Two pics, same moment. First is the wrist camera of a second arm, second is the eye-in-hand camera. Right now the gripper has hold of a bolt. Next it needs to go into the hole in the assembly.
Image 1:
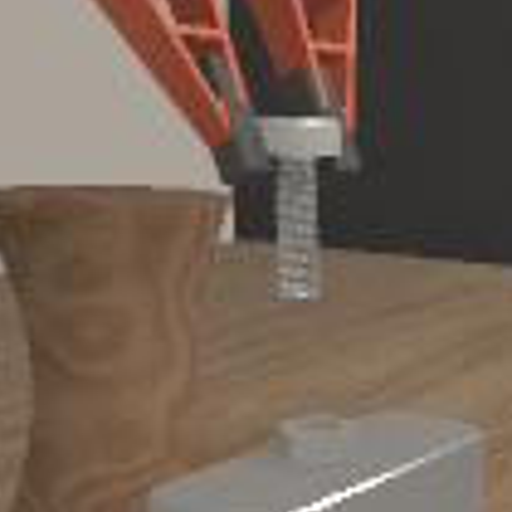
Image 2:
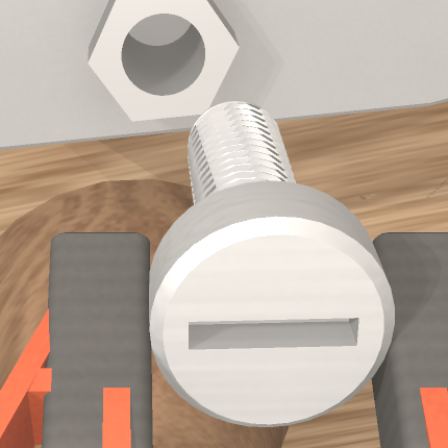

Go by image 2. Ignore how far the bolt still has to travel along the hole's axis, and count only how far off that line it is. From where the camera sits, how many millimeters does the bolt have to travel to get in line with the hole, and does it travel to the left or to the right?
7.2 mm, to the left
